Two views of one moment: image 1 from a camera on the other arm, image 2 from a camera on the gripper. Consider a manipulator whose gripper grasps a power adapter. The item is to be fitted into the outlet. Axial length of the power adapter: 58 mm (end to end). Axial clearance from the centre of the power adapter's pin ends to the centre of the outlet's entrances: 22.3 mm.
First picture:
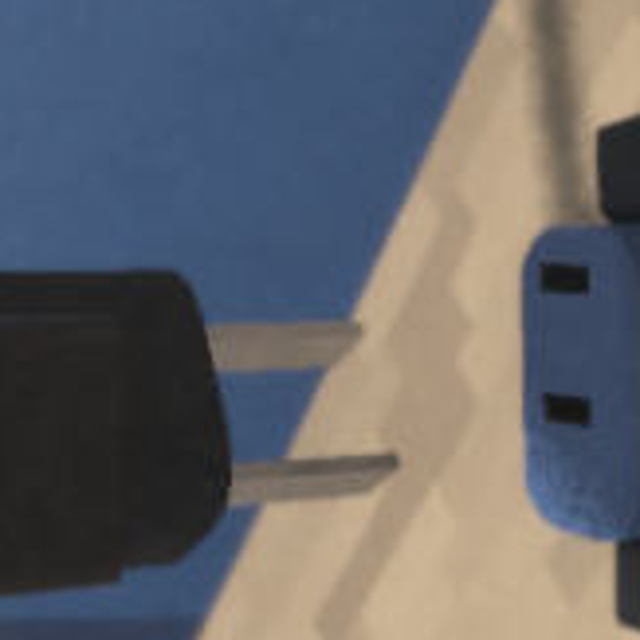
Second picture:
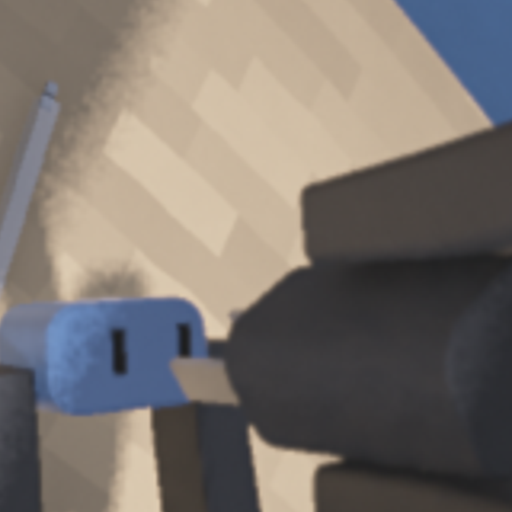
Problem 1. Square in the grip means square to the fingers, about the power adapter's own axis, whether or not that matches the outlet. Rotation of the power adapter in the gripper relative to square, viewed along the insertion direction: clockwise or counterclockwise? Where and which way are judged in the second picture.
Counterclockwise

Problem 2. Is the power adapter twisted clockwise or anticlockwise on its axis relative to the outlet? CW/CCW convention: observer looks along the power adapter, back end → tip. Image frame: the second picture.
anticlockwise

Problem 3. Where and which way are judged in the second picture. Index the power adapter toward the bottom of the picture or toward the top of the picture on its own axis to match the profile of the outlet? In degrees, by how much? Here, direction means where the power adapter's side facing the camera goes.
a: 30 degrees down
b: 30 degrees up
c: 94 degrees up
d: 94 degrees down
b

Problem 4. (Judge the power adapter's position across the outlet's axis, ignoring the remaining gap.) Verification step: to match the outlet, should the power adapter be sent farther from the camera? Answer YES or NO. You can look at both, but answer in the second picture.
YES

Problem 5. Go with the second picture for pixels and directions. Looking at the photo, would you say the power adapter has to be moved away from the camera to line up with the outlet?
Yes

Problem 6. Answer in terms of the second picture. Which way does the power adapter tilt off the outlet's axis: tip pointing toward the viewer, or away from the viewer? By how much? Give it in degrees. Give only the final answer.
2 degrees toward
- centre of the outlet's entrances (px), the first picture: (565, 344)
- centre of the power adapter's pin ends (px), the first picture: (368, 407)
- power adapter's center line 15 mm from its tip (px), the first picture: (215, 416)
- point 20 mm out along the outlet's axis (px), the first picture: (390, 361)
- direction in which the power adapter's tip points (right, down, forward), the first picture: [0.93, -0.03, 0.36]
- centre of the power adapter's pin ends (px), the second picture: (209, 353)
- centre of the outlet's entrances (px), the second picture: (152, 348)
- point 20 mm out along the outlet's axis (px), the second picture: (223, 352)
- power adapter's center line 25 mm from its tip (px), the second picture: (325, 357)
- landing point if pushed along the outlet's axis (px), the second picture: (131, 348)
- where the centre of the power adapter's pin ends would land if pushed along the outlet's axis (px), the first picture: (564, 385)

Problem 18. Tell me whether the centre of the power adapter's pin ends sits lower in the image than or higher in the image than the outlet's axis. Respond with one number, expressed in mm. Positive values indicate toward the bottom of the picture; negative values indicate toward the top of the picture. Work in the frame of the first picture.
4.0

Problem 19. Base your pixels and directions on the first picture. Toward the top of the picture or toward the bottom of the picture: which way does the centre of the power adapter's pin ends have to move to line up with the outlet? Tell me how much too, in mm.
4.0 mm up
